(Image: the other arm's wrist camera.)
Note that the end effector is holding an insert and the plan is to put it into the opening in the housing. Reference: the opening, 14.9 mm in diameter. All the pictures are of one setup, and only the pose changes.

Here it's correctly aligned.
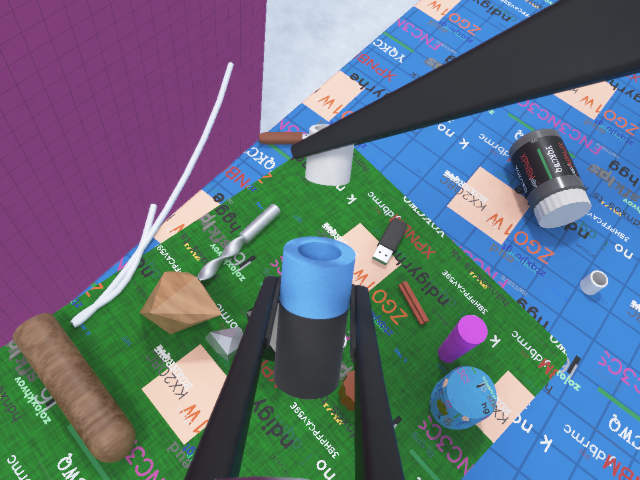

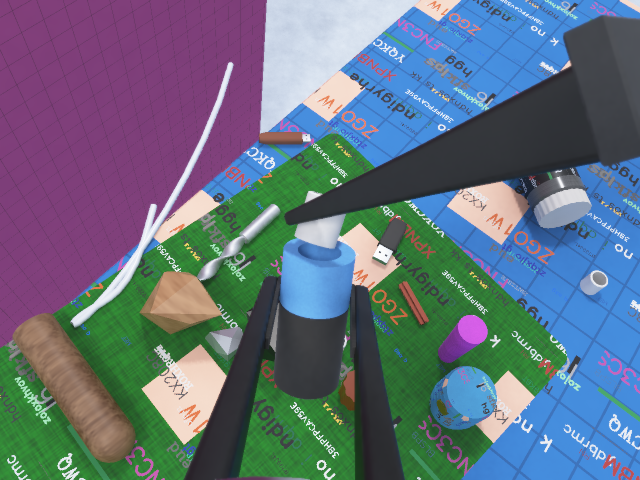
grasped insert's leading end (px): (314, 241)

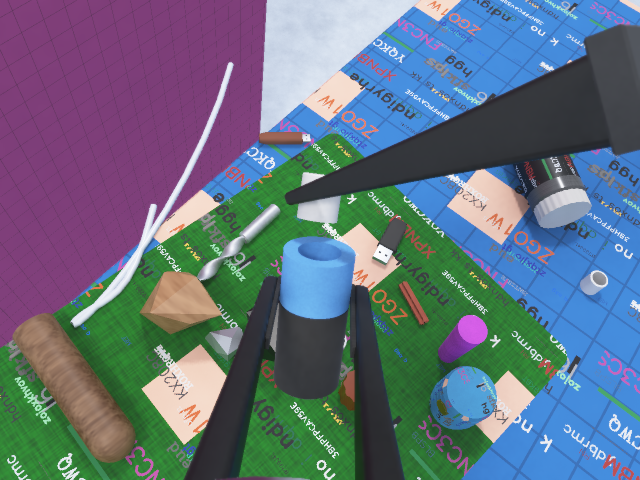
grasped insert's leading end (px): (316, 219)

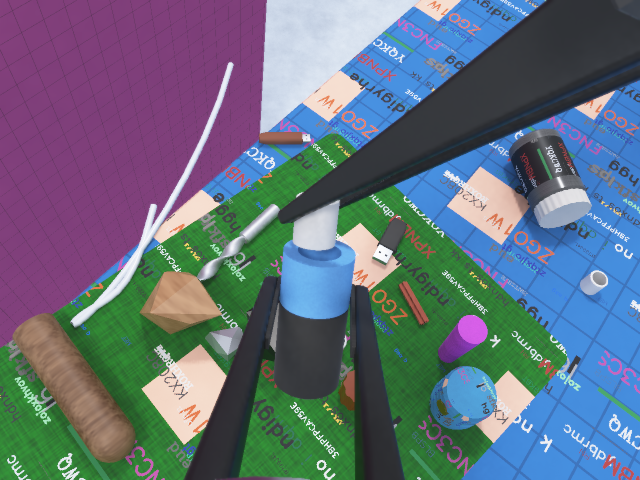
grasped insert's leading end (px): (313, 242)

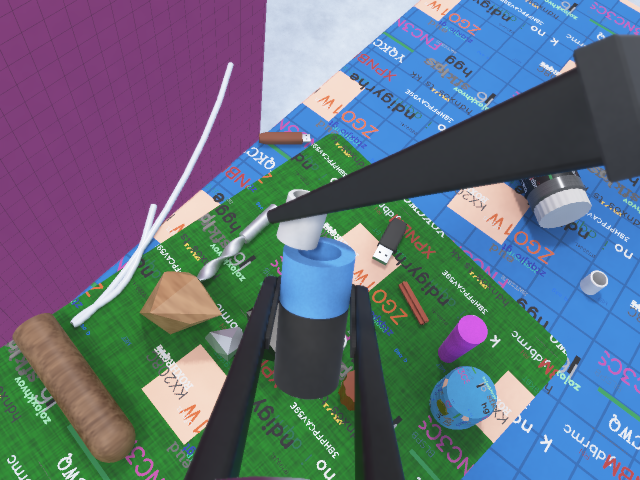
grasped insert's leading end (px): (296, 239)
